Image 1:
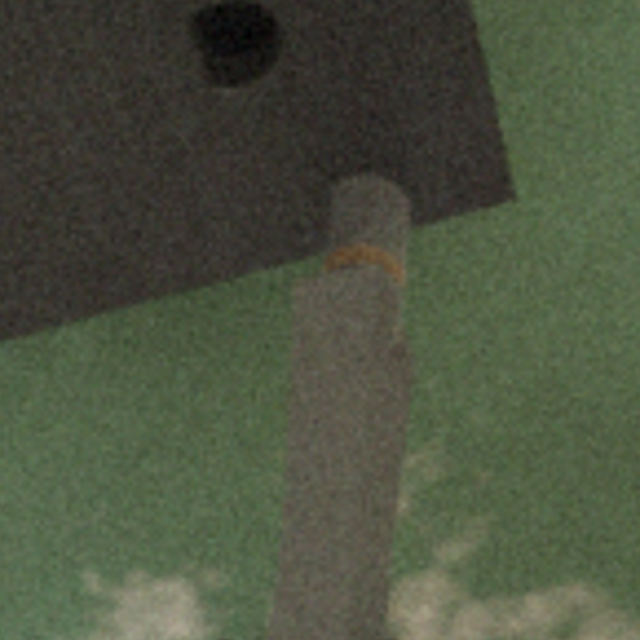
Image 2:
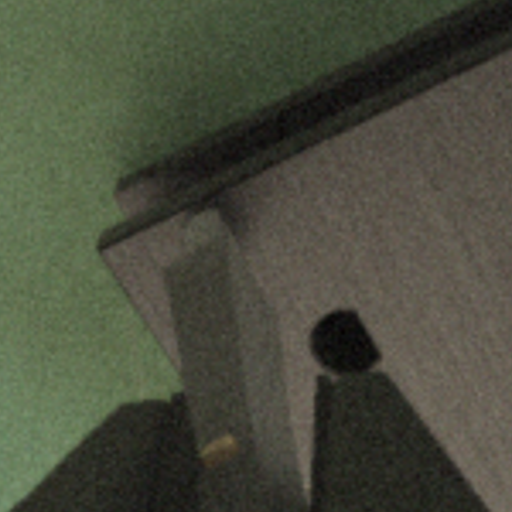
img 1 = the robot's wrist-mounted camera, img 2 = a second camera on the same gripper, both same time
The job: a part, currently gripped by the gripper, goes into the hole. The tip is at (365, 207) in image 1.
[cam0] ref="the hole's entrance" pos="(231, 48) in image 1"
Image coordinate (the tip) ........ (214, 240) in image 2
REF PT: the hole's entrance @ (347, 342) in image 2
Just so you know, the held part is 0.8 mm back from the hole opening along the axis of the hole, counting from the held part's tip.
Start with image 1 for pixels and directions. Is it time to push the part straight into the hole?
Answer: No. Swing the part's back end 8.6° to the right, pivoting on its tip. Shift the part 7.8 mm to the left and 14.3 mm nearer to the camera. Then guide it straight in.
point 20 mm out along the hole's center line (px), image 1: (249, 229)
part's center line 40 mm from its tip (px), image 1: (330, 629)
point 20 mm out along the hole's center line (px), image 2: (345, 457)
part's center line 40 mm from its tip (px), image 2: (244, 448)
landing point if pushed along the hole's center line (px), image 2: (214, 236)
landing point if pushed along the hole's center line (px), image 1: (364, 200)
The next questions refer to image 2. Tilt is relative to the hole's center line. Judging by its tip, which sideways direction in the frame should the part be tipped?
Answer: Right
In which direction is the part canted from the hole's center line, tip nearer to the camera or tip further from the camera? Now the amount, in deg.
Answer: further, 4.7°
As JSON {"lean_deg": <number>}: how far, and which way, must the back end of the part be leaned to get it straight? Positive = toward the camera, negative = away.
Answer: {"lean_deg": -4.7}
